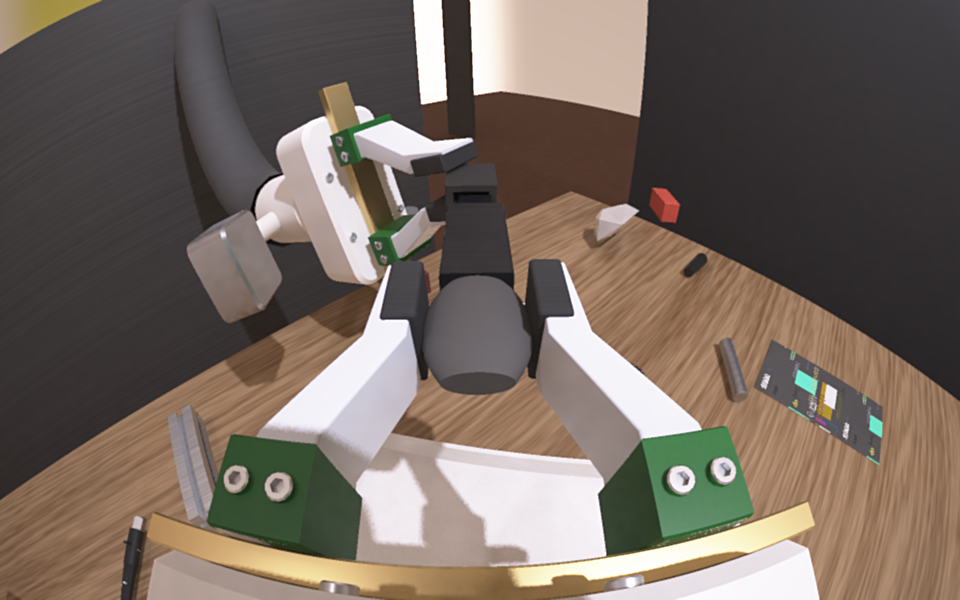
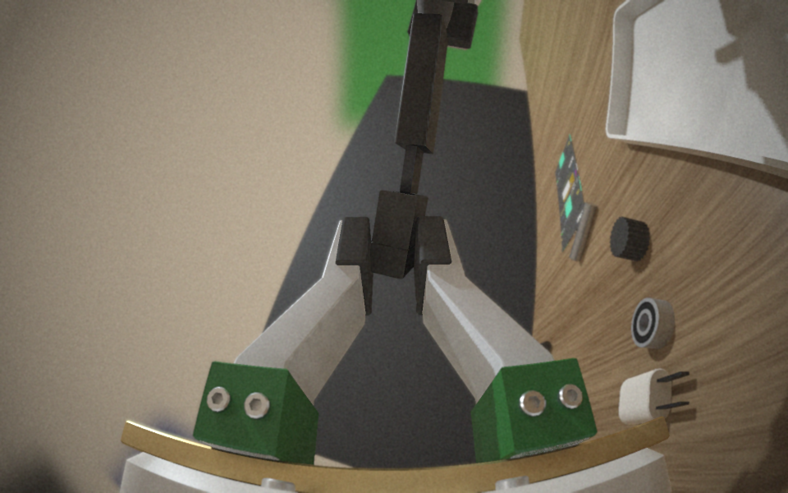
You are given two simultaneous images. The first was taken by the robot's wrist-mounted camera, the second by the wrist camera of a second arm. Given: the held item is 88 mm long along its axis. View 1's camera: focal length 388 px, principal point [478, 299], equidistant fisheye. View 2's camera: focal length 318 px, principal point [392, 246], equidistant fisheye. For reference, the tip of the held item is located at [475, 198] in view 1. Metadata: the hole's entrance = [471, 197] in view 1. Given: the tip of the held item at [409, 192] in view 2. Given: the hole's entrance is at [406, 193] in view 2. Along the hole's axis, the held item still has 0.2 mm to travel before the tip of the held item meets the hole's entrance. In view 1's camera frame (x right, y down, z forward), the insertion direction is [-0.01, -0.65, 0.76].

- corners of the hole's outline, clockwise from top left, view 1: [452, 191], [489, 191], [489, 203], [453, 203]
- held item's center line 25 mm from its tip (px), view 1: [476, 229]
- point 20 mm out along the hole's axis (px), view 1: [471, 222]
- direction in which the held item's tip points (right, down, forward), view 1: [-0.01, -0.63, 0.78]
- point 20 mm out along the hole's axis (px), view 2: [417, 129]
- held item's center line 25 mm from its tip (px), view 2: [420, 114]
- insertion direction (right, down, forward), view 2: [-0.16, 0.97, 0.20]
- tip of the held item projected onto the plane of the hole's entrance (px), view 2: [408, 193]
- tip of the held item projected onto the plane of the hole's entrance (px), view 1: [475, 198]

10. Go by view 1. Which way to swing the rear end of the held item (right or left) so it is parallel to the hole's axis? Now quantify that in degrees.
0°

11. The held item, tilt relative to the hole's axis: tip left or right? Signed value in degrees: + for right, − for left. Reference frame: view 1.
0

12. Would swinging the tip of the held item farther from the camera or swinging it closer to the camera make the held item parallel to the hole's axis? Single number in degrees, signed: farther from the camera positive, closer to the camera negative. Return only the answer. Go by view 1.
-1

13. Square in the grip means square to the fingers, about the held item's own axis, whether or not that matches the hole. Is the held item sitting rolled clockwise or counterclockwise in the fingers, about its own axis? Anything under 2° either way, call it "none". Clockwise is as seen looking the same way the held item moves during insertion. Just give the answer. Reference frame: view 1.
none

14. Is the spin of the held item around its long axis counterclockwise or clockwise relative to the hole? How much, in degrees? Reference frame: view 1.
1° counterclockwise

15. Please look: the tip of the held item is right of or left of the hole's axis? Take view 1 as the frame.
right

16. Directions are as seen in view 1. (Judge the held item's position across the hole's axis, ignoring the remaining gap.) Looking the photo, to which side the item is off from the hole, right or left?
Right

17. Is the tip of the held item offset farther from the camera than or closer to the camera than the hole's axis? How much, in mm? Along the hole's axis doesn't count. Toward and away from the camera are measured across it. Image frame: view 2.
2 mm farther

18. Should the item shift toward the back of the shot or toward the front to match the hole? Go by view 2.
Toward the front
